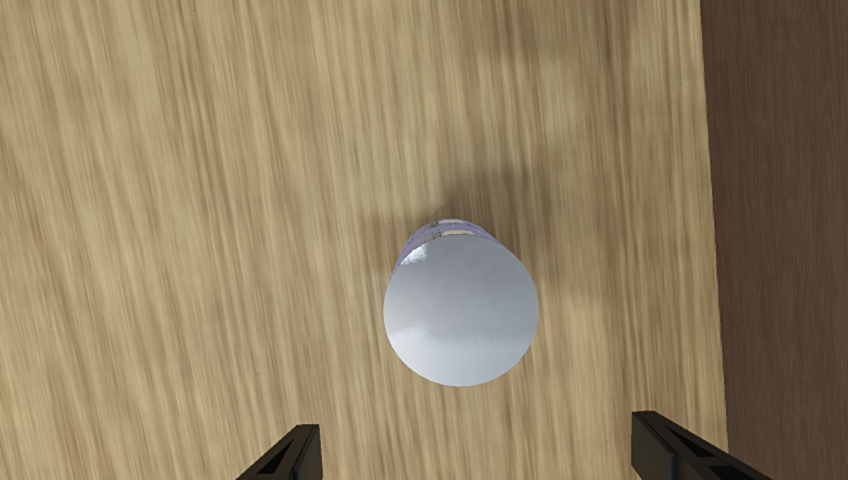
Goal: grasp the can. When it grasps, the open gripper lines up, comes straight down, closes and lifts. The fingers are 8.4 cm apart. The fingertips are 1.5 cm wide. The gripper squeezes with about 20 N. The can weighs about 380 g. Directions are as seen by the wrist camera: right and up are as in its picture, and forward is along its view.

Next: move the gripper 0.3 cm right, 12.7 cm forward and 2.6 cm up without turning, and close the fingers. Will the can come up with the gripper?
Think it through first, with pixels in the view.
Open fingertips: [377, 299] and [535, 293]
Their height above the table: 8.3 cm
Way in: clear.
The fingers overlap it by 2.7 cm from their tips.
Width at the pads: 7.3 cm
Once gripped, the pads press on it head-on.
Weight: about 380 g
Center of mass: [454, 287], 0.1 cm horizontally from the middle of where it's gripped
The pads can hold that.
Answer: Yes.

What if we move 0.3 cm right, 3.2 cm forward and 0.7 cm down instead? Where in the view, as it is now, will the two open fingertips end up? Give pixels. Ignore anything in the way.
[350, 430] and [600, 420]

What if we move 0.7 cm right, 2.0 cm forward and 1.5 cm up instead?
[355, 374] and [624, 363]

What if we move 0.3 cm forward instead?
[323, 445] and [626, 433]

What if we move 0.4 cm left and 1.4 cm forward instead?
[317, 430] and [597, 419]
